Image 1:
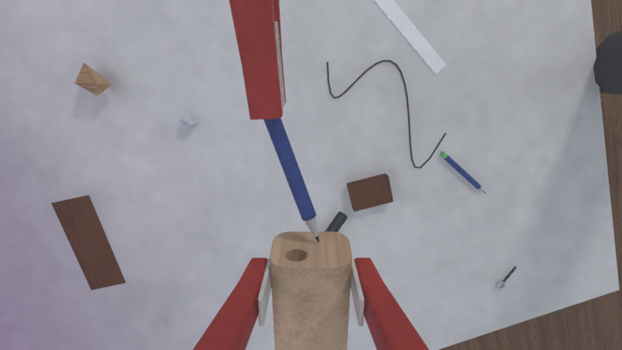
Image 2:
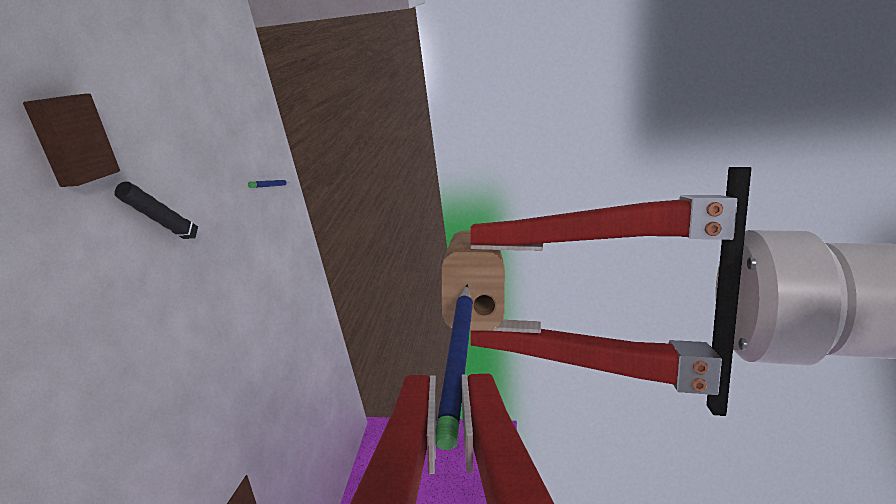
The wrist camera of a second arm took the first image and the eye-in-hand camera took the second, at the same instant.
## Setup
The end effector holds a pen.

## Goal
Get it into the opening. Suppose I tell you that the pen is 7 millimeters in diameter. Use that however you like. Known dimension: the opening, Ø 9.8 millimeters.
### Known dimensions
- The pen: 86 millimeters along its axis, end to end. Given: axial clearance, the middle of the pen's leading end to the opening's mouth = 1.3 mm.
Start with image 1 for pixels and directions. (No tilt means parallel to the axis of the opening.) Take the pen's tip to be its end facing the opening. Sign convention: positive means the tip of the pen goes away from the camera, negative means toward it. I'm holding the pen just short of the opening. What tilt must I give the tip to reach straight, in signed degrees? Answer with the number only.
3.5

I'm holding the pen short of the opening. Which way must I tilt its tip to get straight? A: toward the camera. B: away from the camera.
B

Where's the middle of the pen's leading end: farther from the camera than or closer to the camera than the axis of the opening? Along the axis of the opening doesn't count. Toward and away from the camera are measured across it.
farther

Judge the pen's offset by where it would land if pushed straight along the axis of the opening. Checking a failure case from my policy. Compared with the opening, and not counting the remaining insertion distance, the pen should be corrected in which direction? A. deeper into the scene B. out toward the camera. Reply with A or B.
B

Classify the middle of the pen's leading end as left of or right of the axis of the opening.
right

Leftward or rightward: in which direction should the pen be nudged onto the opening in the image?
Leftward

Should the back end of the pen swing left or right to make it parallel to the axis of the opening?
right

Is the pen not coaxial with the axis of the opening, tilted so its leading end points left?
no
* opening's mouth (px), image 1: (296, 253)
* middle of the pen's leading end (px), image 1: (318, 241)
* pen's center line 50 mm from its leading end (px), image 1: (281, 143)
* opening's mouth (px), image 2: (484, 305)
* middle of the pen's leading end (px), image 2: (467, 284)
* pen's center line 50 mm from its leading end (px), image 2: (456, 360)
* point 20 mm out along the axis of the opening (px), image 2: (484, 319)
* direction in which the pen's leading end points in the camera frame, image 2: [0.11, -0.49, 0.87]
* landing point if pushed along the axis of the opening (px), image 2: (467, 284)
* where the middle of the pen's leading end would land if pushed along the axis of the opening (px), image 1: (318, 244)

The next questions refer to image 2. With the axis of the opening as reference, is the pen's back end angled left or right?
left

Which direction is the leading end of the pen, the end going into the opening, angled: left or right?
right

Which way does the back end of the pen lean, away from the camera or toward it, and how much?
Away from the camera, 19.0 degrees.

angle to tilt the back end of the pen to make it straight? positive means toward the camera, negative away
+19.0°

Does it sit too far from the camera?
No.
